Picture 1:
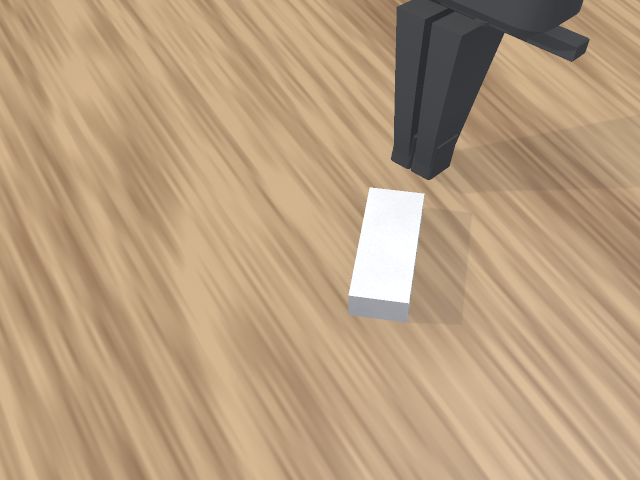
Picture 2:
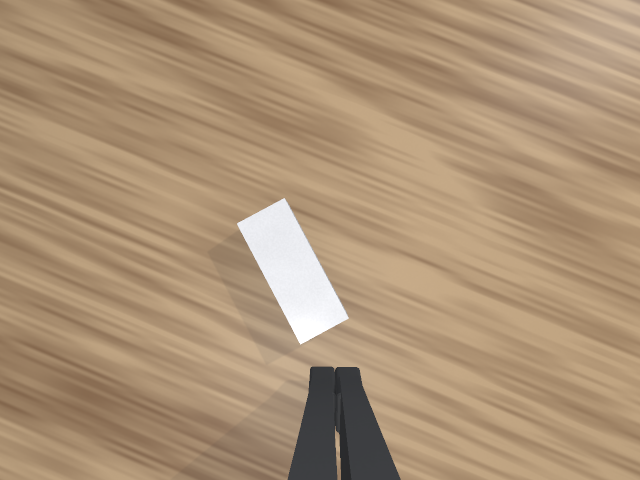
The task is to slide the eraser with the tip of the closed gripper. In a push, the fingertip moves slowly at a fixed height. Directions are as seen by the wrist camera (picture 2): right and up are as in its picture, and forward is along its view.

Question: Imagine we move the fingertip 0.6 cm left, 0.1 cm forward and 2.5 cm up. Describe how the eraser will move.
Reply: It slides along with almost no turn.

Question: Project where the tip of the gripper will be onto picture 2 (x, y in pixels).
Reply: [318, 319]
